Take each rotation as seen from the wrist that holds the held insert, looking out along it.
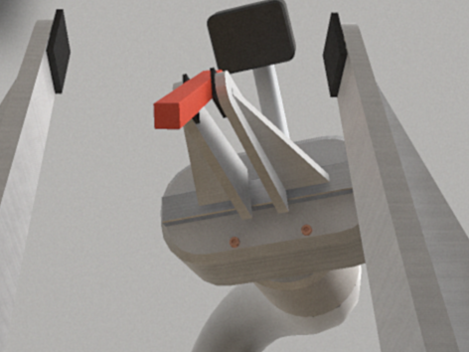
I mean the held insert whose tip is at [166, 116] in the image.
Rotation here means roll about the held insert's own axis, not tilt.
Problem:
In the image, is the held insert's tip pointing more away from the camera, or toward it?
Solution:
Toward

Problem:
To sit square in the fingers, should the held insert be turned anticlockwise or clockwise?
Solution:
Clockwise
